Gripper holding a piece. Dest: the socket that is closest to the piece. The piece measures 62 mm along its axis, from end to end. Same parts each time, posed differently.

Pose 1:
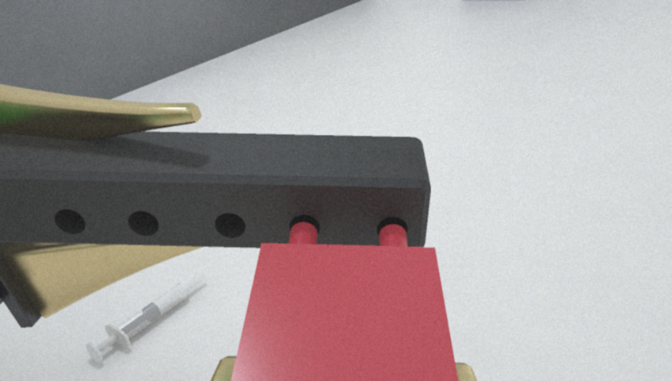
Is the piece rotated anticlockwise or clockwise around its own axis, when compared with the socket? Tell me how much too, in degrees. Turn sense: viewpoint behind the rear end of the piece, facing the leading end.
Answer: 0°

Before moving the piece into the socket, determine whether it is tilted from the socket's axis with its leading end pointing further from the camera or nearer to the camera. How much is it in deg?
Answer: 0°

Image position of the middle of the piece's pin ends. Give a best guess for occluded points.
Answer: (348, 232)

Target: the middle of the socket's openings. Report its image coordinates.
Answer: (348, 228)

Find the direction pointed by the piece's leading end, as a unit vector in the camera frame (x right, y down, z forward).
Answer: [0.03, -0.54, 0.84]

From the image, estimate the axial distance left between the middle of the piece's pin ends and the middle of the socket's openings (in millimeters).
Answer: 2.0

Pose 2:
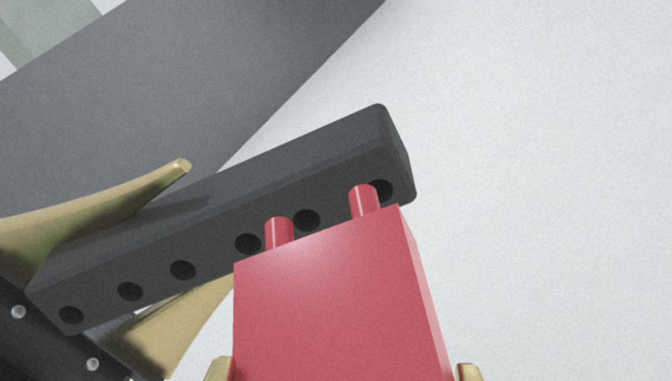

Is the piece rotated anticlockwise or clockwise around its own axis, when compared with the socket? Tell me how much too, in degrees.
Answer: 2° clockwise

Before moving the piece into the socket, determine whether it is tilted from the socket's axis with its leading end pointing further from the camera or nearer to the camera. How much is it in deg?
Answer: 11° nearer

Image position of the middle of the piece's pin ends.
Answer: (319, 209)

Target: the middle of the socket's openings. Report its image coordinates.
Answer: (342, 206)

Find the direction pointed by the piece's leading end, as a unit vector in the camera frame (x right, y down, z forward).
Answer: [-0.11, -0.68, 0.72]

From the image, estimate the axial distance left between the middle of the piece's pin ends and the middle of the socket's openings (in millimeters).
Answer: 18.7

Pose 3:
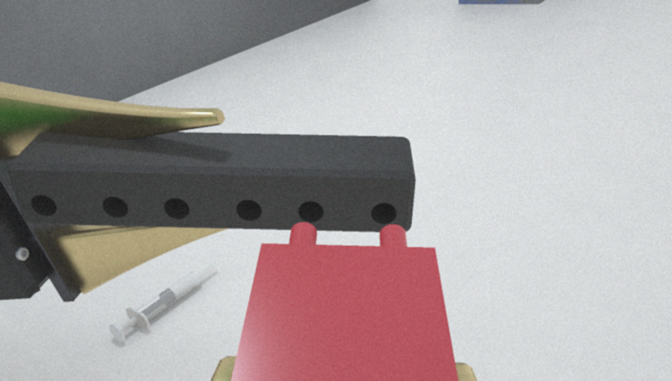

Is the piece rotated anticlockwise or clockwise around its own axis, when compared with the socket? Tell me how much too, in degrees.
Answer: 0°

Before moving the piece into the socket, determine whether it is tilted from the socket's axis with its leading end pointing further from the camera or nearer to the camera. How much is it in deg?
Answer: 0°

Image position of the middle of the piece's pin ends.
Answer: (348, 232)

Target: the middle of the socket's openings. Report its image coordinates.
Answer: (347, 212)

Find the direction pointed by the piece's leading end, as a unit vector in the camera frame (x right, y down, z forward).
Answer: [0.03, -0.54, 0.84]

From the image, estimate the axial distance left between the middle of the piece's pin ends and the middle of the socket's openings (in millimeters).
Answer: 31.1
